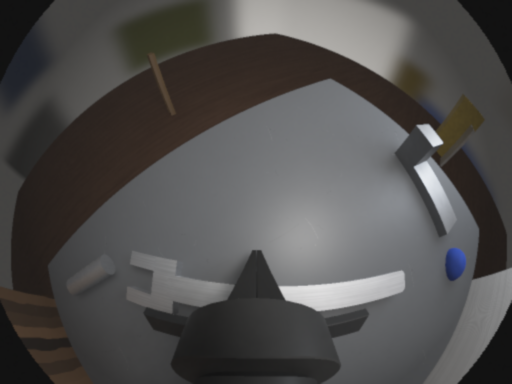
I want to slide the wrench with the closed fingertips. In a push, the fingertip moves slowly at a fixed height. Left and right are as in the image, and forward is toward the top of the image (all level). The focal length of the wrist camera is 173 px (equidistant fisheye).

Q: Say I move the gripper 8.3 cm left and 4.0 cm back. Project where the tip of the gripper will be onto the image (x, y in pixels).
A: (169, 291)

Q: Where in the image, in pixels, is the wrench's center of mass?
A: (258, 298)

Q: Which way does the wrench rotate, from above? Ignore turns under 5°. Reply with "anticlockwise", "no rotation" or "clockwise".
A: anticlockwise
